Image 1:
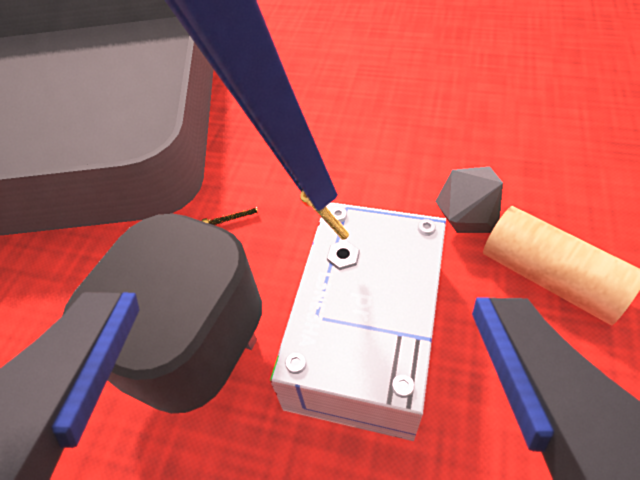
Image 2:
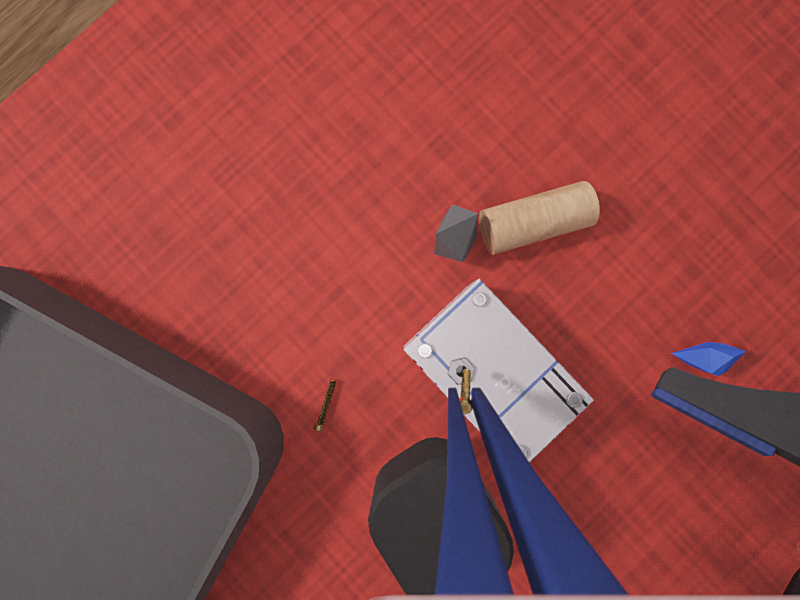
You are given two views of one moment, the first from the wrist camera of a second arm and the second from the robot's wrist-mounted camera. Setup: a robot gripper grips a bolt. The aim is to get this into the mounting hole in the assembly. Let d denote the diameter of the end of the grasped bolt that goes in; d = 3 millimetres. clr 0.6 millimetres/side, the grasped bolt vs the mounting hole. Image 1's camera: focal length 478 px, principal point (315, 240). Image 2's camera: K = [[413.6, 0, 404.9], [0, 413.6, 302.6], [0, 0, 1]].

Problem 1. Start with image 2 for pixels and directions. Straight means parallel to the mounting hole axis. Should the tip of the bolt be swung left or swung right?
It should be swung left.

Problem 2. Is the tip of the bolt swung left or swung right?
It's swung right.

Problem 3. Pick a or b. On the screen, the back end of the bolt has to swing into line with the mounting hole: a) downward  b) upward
b
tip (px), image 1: (344, 235)
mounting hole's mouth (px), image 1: (343, 253)
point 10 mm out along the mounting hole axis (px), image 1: (341, 233)
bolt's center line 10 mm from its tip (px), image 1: (328, 217)
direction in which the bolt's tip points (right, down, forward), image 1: [0.48, 0.48, 0.74]
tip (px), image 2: (466, 372)
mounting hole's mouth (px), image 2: (461, 371)
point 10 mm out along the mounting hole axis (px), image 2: (465, 374)
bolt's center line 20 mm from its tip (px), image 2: (464, 405)
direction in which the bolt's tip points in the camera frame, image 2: [0.17, -0.33, 0.93]
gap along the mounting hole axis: 8.9 mm
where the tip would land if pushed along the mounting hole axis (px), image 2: (463, 369)
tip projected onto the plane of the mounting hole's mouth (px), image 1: (345, 253)
